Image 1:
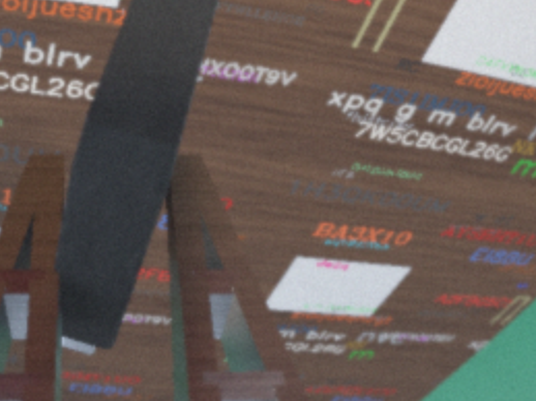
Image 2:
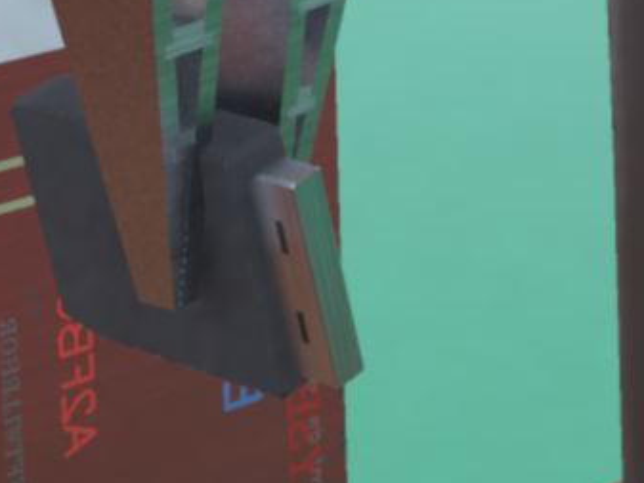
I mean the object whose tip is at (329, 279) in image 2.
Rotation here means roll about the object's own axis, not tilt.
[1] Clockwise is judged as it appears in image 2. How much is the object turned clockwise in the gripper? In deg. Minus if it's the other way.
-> -15
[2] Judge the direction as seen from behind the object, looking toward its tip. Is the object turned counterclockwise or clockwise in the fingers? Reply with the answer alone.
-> clockwise
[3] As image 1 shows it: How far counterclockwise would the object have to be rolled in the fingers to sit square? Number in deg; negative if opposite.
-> 15
